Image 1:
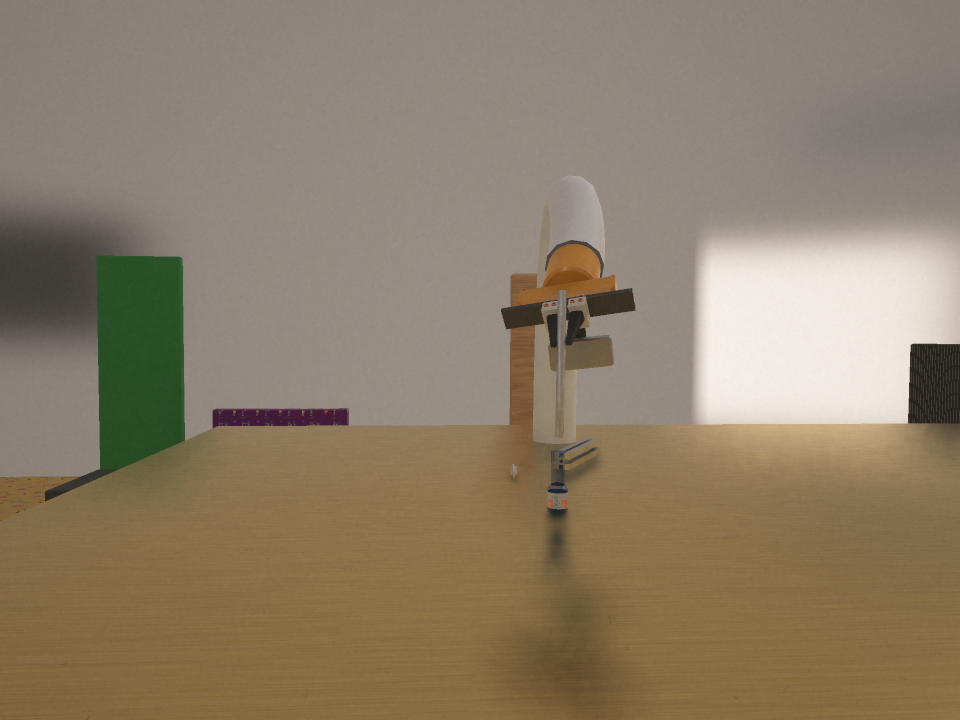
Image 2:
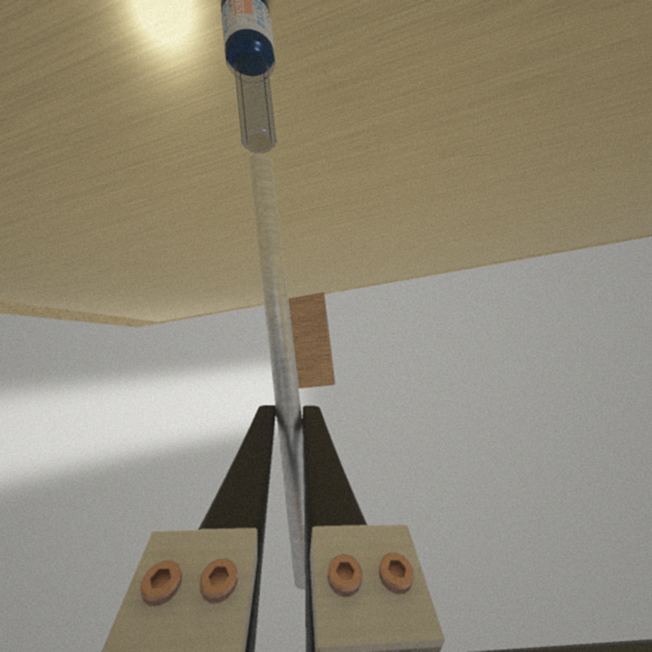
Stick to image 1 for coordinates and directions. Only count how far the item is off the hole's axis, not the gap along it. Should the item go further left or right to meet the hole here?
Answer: left

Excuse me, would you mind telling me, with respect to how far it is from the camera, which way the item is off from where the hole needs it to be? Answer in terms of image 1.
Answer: Too far from the camera

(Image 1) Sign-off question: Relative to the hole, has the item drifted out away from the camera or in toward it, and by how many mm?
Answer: Out away from the camera, 6.6 mm
